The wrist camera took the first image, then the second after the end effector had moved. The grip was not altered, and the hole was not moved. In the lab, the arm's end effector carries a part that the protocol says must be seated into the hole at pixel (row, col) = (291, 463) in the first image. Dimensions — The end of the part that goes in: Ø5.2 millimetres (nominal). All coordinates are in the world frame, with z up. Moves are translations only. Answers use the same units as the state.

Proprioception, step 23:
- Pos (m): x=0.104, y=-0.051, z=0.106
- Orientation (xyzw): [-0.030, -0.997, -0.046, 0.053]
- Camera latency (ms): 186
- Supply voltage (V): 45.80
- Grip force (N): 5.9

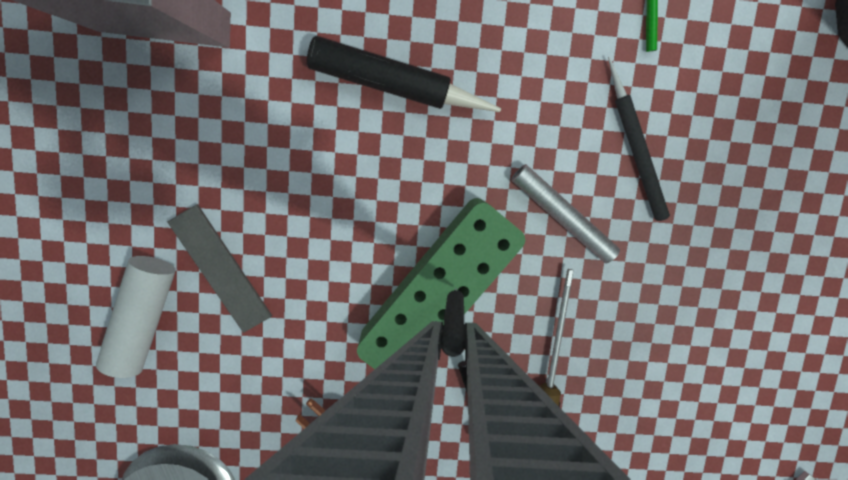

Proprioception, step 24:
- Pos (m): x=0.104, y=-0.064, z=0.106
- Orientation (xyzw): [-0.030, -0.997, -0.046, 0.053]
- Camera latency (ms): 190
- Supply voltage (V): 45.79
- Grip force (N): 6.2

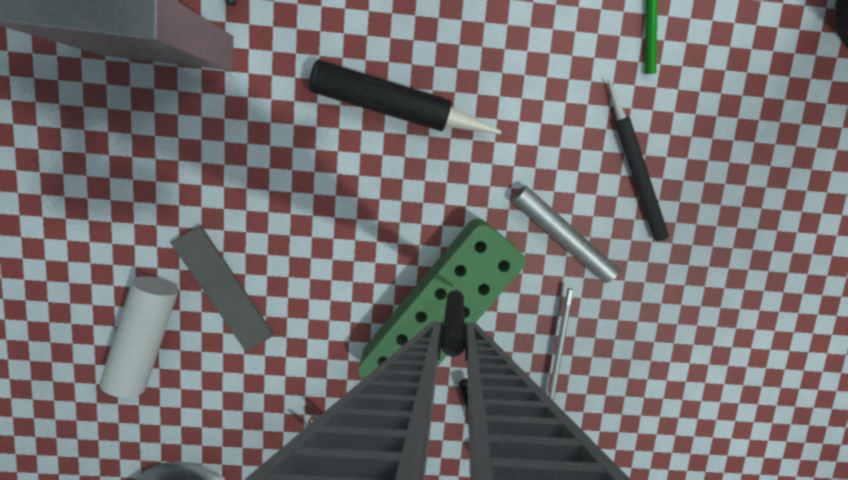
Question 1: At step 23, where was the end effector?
x=0.104, y=-0.051, z=0.106
